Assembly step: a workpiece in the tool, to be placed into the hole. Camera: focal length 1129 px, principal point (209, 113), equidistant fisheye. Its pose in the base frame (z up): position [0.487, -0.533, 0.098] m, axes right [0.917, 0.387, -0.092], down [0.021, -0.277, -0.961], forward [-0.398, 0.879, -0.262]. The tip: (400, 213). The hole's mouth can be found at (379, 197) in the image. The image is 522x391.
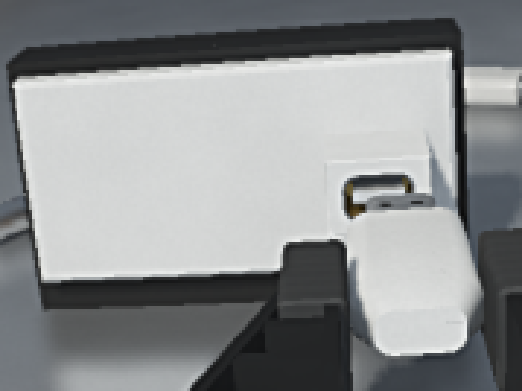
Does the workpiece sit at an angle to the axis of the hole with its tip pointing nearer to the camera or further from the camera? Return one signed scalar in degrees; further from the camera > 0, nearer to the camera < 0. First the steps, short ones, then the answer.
If it were straight, the workpiece would be seen about 21° from end-on
It's seen about 21° from end-on
Its rear end leans 21 - 21 = 0°
So: 0

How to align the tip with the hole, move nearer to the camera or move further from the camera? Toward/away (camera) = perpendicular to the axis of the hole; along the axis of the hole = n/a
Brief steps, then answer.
Tip at (400, 213), hole at (379, 197)
Gap along the axis ≈ 13.1 mm
Pushed straight in, it lands at (395, 186)
Its miss has a component of 8.2 px nearer to the camera
Scale that way ≈ 5.35 px/mm
Offset = 8.2 / 5.35 = 1.5 mm
So: Further

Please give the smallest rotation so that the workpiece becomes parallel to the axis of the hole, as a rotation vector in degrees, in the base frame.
[0, 0, 0]

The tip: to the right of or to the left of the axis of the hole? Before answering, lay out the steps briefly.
Tip at (400, 213), hole at (379, 197)
Gap along the axis ≈ 13.1 mm
Pushed straight in, it lands at (395, 186)
Its miss has a component of 18.2 px to the right
Scale that way ≈ 5.67 px/mm
Offset = 18.2 / 5.67 = 3.2 mm
So: Right

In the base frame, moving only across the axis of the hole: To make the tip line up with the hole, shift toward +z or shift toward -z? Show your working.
Move to the right ≈ -3.2 mm, along [0.95, 0.29, 0.10]
Move further from the camera ≈ 1.5 mm, along [0.09, 0.03, -1.00]
z: -3.2 × 0.1 + 1.5 × -1.0 = -1.8 mm
So: -z

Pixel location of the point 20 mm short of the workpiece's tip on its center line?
(408, 261)

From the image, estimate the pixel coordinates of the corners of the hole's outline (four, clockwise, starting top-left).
(344, 179), (412, 175), (413, 215), (346, 219)

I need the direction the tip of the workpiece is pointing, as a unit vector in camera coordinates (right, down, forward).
[0.10, -0.27, 0.96]

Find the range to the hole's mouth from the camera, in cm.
20.0 cm
